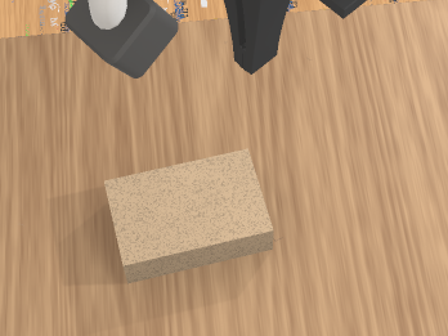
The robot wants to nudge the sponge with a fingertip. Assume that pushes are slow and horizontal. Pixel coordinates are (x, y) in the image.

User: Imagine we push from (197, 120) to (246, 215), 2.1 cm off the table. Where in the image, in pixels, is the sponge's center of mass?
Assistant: (188, 215)

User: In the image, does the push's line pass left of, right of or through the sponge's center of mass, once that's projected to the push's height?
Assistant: Right of it

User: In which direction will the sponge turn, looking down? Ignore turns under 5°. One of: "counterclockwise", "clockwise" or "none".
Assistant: clockwise
